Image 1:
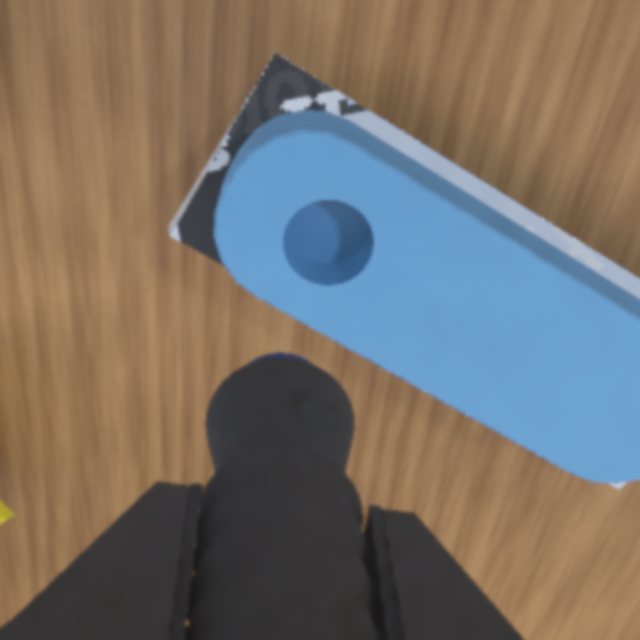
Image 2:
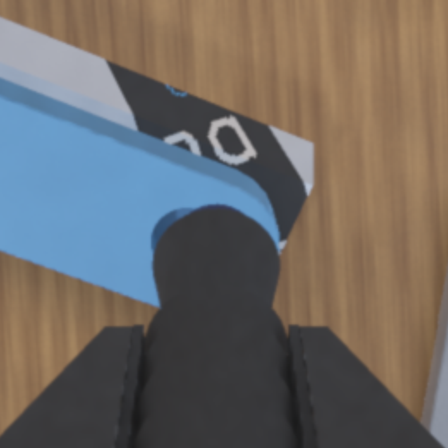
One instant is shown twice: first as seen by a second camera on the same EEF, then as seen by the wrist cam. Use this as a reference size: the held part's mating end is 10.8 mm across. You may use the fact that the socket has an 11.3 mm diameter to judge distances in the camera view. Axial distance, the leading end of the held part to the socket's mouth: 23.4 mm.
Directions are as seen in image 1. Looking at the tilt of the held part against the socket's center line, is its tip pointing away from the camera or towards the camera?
away
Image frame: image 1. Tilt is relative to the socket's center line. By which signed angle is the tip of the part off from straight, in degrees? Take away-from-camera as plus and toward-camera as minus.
+4°
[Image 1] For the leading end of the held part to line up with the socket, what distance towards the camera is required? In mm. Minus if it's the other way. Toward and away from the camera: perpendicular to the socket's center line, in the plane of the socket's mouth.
9.0
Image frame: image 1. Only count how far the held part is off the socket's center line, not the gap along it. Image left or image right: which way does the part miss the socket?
Image left
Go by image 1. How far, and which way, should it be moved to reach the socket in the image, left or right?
4.6 mm right
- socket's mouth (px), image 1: (328, 243)
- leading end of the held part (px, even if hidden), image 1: (280, 395)
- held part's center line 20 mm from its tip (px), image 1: (280, 485)
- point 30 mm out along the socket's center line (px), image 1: (326, 351)
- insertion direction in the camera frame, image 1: [0.04, -0.52, 0.86]
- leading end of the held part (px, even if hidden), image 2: (216, 240)
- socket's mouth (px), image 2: (187, 242)
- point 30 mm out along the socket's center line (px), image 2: (189, 329)
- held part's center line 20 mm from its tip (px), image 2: (216, 317)
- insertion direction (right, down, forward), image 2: [-0.04, -0.40, 0.91]
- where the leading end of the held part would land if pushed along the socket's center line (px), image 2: (210, 183)
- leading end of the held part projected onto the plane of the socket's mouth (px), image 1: (288, 307)
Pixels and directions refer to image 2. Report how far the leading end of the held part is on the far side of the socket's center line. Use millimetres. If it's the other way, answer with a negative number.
-9.2
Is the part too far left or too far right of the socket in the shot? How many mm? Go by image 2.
Right, 4.1 mm
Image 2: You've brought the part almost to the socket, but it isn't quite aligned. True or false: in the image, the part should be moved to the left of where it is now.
True
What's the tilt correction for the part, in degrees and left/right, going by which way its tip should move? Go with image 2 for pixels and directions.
2° left
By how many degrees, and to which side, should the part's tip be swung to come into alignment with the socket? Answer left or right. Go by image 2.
2 degrees, left
